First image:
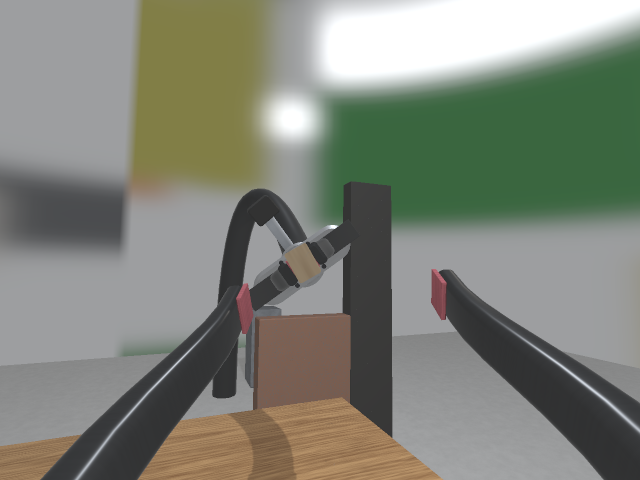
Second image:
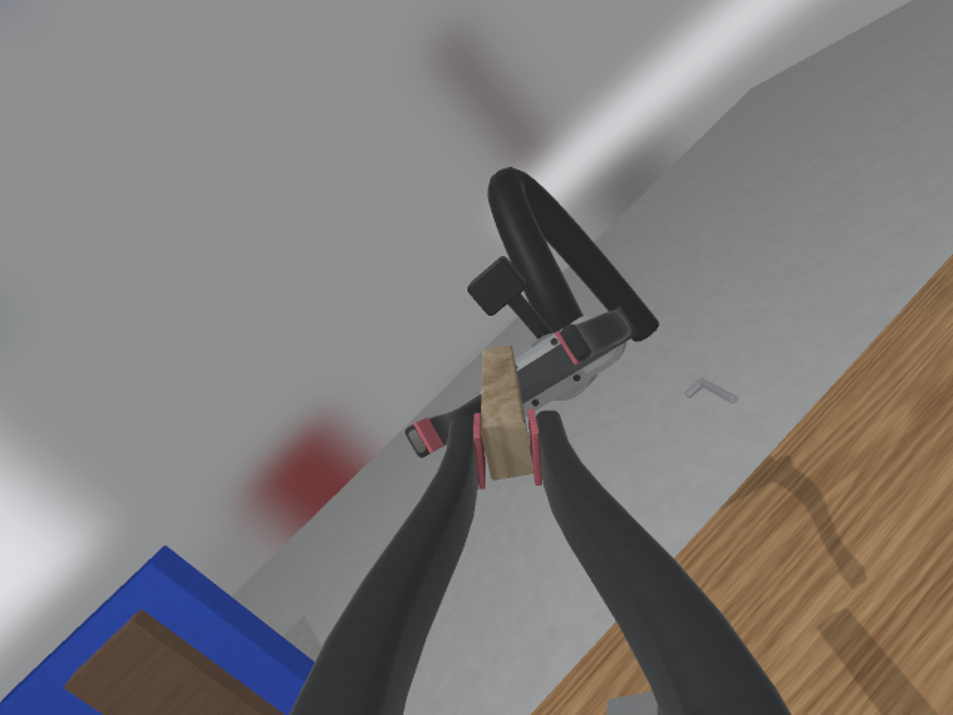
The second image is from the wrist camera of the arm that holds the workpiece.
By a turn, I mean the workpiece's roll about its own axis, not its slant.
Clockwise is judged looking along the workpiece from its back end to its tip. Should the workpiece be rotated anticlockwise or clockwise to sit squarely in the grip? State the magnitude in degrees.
6 degrees clockwise

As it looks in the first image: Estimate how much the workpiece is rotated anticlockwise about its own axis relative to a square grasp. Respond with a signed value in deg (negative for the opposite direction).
-6
